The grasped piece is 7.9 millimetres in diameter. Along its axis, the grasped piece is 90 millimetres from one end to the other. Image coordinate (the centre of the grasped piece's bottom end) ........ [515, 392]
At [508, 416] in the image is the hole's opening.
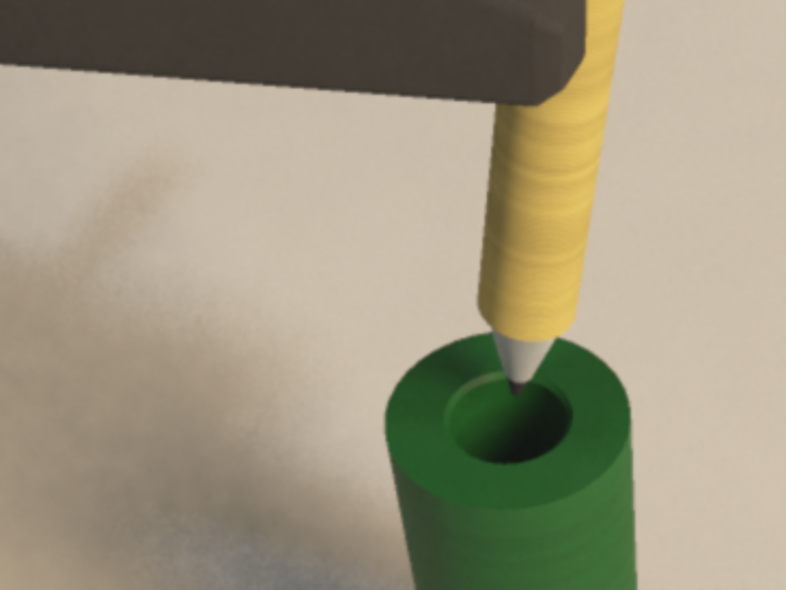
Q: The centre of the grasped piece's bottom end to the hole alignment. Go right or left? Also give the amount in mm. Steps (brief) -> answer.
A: Lower end at [515, 392], hole at [508, 416]
Gap along the axis ≈ 2.2 mm
Pushed straight in, it lands at [517, 411]
Its miss has a component of 10.2 px right
Scale that way ≈ 11.75 px/mm
Offset = 10.2 / 11.75 = 0.9 mm
Final answer: Left, 0.9 mm

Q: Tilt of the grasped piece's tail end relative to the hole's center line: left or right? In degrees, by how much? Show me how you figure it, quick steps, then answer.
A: Lower end at [515, 392]
30 mm back along its center line: [552, 100]
If it were straight, that would be at [483, 90]
The difference has a component of 67.7 px right
At about 14.09 px/mm, that's 67.7 / 14.09 = 4.8 mm
Its tail end leans asin(4.8 / 30) = 9° that way, so its lower end points left
Final answer: Right, 9°

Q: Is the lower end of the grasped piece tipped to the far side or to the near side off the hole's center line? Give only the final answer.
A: Far side

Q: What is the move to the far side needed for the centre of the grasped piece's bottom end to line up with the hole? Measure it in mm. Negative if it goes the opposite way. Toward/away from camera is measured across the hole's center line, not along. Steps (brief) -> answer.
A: Lower end at [515, 392], hole at [508, 416]
Gap along the axis ≈ 2.2 mm
Pushed straight in, it lands at [517, 411]
Its miss has a component of 4.8 px to the far side
Scale that way ≈ 8.49 px/mm
Offset = 4.8 / 8.49 = 0.6 mm
Final answer: -0.6
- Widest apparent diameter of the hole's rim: 118 px
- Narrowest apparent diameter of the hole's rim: 85 px
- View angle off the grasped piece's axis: 44°
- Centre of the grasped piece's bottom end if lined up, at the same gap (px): [506, 398]
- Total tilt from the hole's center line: 9°
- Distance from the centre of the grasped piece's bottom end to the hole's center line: 1.0 mm
